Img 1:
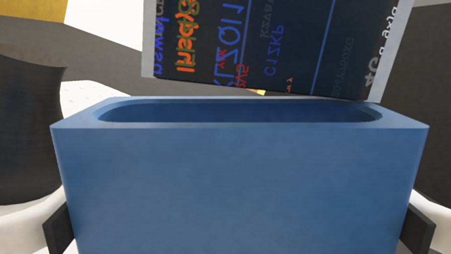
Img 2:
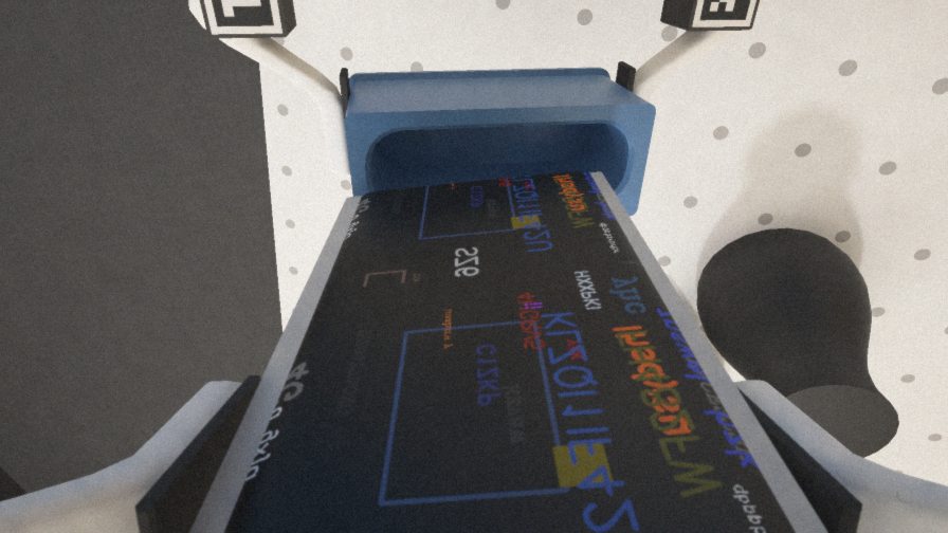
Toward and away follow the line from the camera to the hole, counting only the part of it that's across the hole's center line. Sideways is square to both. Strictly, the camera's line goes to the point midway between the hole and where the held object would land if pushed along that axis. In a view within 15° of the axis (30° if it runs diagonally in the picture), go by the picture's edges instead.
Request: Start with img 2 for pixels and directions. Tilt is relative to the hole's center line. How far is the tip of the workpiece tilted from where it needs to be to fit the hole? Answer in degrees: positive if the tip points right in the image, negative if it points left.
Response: +7°
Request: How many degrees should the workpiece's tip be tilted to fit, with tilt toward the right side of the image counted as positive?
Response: -7°
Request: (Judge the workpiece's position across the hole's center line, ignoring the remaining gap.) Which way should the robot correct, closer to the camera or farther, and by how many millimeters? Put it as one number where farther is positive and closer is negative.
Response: -6.3 mm
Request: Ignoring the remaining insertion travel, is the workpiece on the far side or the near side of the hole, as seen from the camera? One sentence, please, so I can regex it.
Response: It is on the far side.
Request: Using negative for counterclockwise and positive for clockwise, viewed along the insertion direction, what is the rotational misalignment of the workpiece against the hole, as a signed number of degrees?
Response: -6°
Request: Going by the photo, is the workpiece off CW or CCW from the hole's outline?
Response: It's off 6° CCW.
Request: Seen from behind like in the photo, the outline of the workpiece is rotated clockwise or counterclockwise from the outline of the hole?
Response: counterclockwise
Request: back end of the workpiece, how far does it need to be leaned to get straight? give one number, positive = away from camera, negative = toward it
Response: +3°
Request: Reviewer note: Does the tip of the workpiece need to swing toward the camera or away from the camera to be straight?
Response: The tip needs to swing 3° toward the camera.
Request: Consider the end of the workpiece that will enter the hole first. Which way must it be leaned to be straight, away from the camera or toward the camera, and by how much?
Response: Toward the camera, 3°
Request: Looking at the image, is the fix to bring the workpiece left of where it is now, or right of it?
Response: The fix is to bring it right.
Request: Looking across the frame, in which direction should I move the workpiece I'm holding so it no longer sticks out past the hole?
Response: To the right.
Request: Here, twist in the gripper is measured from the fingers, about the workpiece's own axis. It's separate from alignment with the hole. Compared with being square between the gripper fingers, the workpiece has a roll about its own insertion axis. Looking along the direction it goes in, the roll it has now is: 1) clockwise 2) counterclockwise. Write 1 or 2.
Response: 2
